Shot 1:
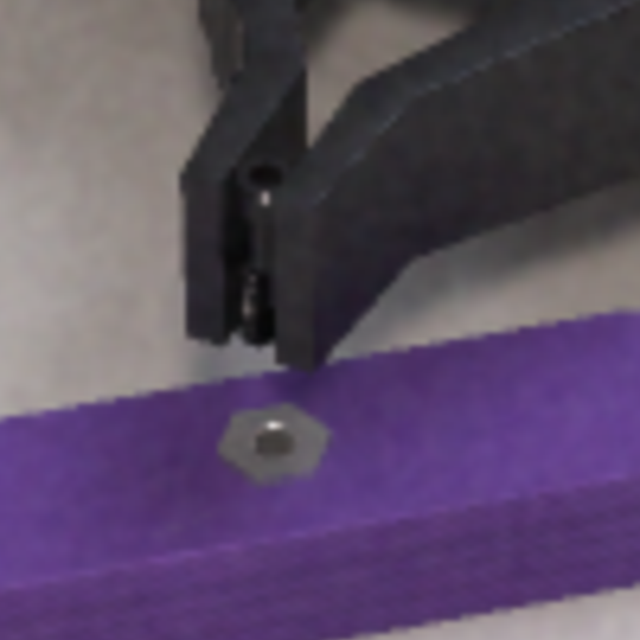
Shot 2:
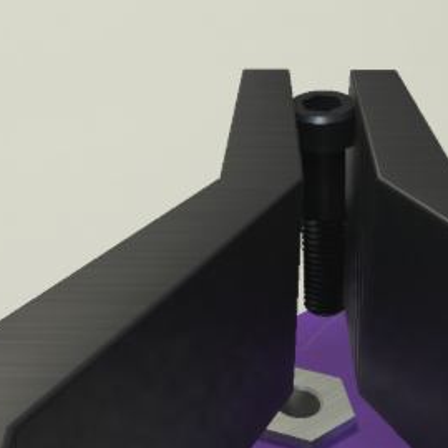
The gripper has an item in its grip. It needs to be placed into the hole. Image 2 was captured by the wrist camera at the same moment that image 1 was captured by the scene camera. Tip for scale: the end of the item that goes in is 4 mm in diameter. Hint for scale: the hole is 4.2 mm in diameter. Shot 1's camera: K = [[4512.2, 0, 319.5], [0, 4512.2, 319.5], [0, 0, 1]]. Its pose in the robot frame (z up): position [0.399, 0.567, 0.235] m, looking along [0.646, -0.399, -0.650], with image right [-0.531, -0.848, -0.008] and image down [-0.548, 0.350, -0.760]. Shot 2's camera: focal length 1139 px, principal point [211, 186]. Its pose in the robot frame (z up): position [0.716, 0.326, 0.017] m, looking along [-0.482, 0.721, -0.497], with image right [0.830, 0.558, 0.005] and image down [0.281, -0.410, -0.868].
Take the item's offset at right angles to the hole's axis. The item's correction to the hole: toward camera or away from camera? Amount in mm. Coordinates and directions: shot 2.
Away from camera, 1 mm.
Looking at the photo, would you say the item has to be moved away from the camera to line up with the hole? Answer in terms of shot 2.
Yes
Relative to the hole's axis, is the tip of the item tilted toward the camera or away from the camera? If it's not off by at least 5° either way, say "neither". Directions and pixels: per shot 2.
neither
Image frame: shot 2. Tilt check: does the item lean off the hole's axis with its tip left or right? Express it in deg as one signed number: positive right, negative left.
4
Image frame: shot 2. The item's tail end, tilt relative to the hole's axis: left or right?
left
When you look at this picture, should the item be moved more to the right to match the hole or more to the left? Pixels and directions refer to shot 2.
left
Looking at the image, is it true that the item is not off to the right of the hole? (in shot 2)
No
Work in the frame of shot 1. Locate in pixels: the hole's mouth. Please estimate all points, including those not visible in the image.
[274, 441]
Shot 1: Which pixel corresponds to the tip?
[258, 334]
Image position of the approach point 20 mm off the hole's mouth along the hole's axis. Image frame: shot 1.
[271, 281]
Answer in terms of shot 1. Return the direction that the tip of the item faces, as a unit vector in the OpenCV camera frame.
[-0.04, 0.72, 0.69]
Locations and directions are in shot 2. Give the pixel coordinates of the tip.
[325, 305]
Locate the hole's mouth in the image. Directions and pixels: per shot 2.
[298, 401]
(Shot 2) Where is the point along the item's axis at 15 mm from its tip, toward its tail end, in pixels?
[322, 158]
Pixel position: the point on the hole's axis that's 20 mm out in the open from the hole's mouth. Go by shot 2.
[308, 226]
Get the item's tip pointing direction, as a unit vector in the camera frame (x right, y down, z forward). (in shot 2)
[0.06, 0.88, 0.47]
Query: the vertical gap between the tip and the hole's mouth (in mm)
12
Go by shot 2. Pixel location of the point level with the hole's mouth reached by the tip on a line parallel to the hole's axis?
[318, 408]
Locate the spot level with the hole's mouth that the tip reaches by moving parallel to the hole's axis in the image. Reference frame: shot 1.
[260, 429]
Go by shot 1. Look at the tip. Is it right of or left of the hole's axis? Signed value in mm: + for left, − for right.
1
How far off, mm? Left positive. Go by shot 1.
1 mm
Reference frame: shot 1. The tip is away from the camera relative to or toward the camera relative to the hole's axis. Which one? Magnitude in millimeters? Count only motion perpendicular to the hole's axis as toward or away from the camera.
2 mm away
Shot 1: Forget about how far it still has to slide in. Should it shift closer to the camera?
Yes
